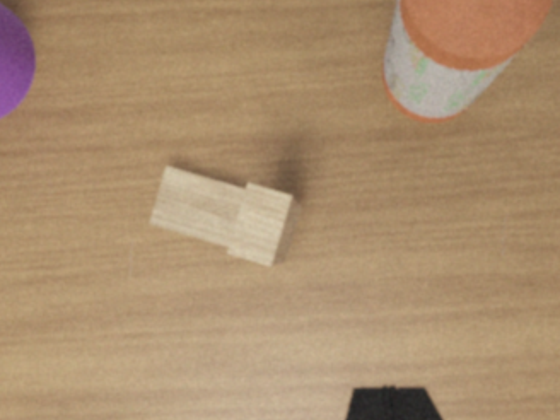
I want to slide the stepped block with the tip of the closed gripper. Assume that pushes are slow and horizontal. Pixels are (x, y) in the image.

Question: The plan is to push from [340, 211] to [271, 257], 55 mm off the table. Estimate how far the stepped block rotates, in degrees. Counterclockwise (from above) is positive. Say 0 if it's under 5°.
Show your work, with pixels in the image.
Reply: In the image, it goes mostly left.
The center of mass is at [249, 222]. Projected to the push's height, it's at [240, 219].
The push's line passes below the center of mass.
Pushing left, below the center of mass, turns it clockwise.
Answer: -20
